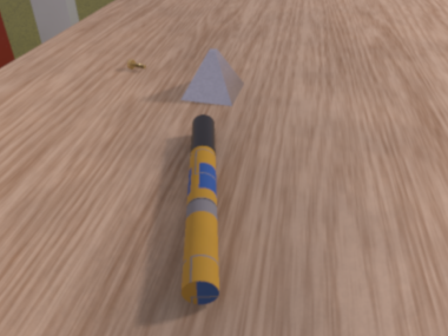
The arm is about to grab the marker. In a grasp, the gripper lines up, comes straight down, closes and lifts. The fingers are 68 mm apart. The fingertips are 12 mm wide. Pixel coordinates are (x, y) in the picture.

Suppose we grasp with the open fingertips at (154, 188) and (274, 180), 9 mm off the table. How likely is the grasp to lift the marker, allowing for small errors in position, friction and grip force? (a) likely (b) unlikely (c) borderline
c
